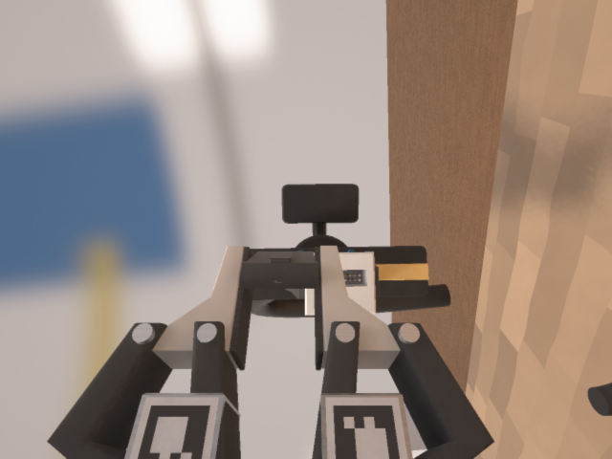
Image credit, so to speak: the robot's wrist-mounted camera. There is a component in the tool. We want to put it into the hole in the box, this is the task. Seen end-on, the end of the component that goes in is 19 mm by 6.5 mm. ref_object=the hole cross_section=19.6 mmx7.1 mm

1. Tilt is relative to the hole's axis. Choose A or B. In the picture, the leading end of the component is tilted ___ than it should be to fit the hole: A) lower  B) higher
B
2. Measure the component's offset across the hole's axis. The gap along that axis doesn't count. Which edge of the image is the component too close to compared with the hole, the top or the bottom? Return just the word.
top
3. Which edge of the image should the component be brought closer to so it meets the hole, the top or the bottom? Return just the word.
bottom
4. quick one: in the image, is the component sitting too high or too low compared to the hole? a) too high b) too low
a
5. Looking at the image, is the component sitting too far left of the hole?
Yes
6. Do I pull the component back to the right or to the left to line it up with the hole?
right
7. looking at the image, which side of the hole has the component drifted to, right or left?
left
